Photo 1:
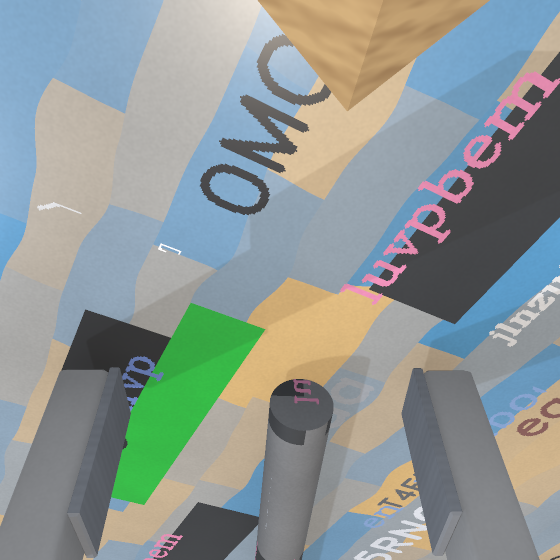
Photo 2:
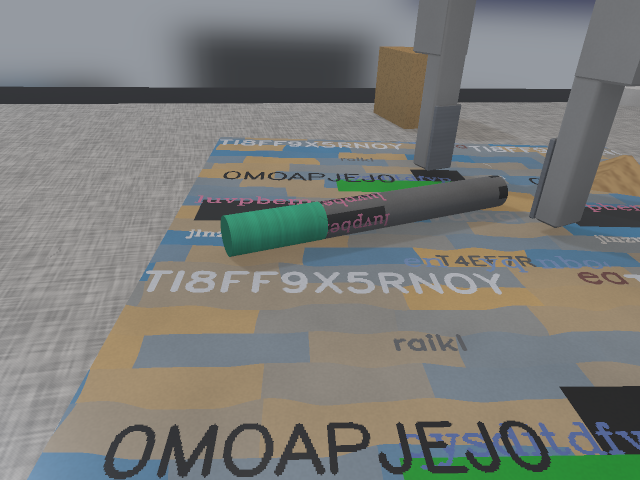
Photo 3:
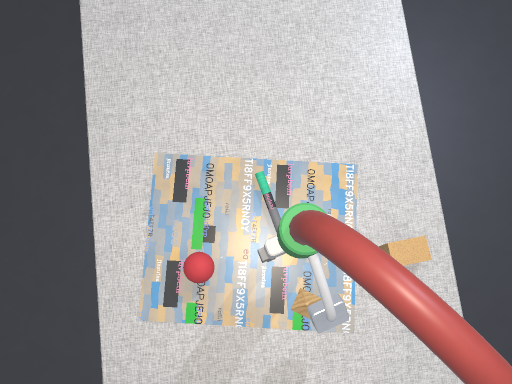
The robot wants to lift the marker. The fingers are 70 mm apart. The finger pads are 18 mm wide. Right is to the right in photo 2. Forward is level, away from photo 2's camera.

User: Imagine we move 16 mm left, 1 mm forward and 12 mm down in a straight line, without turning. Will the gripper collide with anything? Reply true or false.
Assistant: true
